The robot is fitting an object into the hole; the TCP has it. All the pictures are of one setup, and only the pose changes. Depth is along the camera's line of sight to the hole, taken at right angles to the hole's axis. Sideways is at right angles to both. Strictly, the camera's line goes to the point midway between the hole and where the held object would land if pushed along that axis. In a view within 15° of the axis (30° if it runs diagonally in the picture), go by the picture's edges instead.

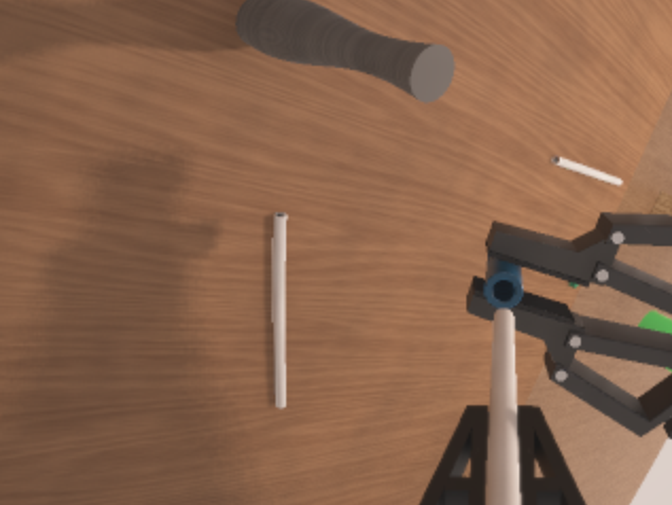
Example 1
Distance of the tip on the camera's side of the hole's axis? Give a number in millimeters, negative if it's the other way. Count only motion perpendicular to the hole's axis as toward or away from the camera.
0
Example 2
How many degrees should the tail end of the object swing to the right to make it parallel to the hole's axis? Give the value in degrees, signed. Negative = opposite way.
0
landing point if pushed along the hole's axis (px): (503, 291)

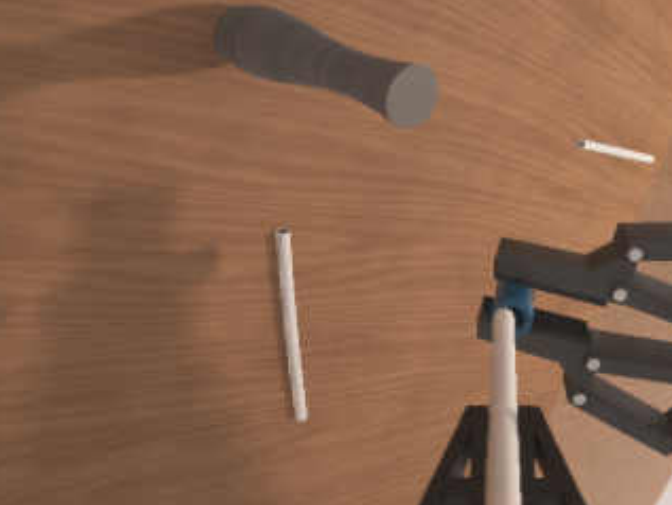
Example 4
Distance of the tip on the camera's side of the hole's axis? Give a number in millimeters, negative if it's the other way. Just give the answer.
4
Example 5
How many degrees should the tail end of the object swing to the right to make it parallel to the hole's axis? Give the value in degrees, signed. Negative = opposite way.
-3
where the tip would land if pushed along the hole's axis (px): (505, 307)

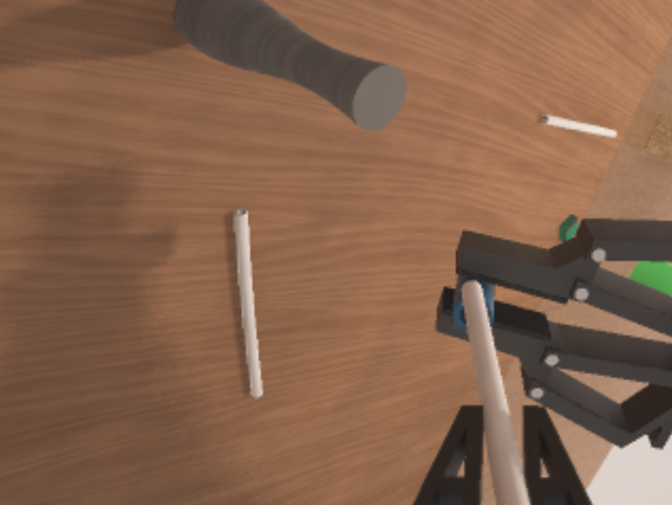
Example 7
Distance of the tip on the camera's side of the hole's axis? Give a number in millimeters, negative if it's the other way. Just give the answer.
13
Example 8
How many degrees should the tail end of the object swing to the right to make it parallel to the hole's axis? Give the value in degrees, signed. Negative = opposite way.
-7
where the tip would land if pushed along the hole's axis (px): (472, 280)

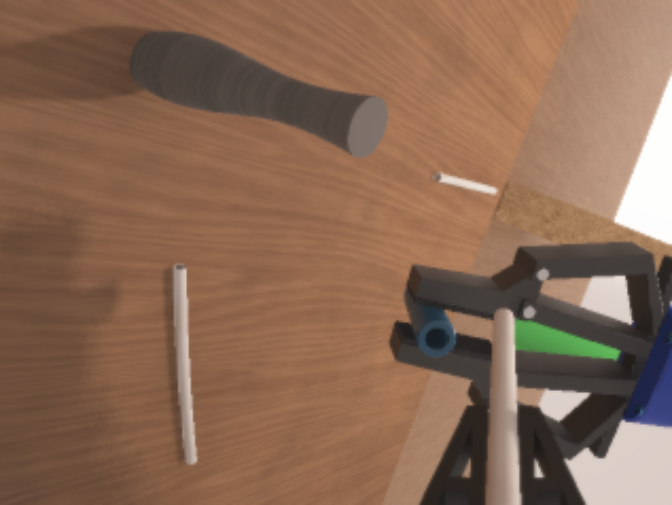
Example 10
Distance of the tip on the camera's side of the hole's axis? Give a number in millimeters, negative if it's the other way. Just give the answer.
5
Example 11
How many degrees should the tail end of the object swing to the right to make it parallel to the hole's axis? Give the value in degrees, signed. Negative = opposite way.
13
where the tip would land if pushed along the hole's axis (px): (488, 295)

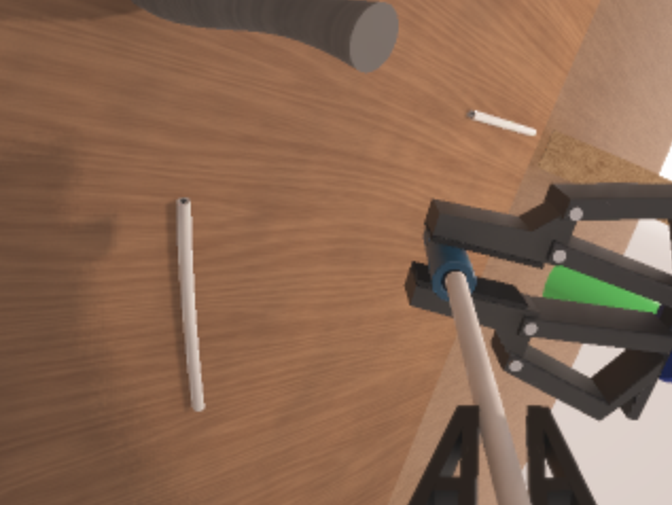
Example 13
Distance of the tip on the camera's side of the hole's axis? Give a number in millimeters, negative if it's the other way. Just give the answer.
2
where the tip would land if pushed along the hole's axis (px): (454, 276)

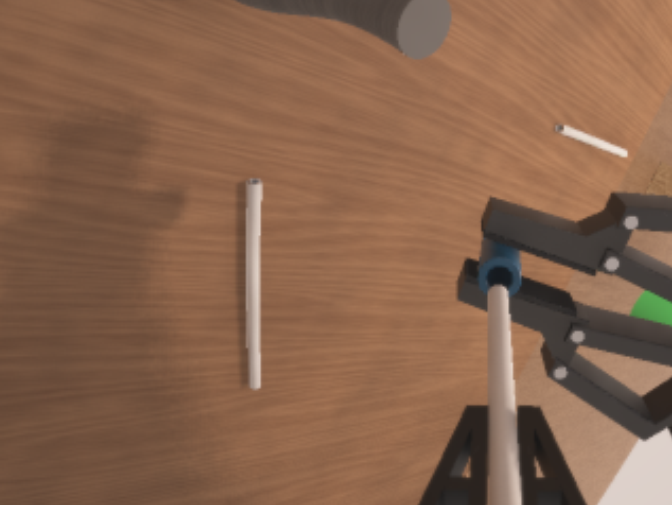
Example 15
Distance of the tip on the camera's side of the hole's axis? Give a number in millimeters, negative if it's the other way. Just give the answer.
-4
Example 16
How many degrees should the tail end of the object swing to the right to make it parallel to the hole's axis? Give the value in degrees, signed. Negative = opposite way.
-2
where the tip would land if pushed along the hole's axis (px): (497, 292)

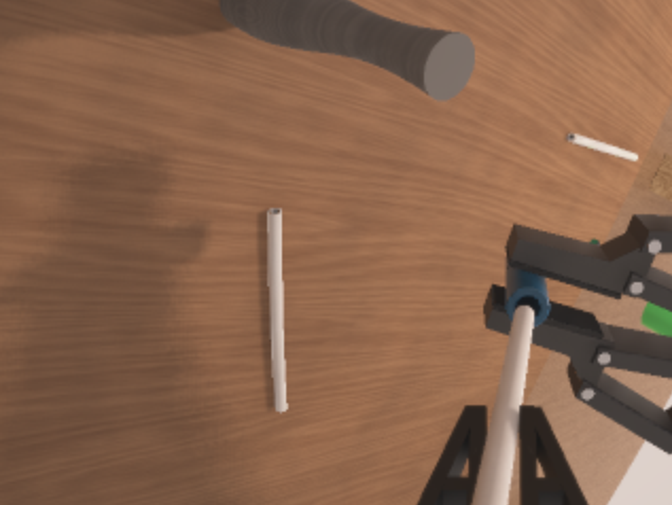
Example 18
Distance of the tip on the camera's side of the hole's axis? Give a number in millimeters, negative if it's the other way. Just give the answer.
-1
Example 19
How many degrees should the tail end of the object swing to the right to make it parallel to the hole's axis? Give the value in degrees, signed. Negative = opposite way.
5
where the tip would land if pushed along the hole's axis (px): (524, 312)
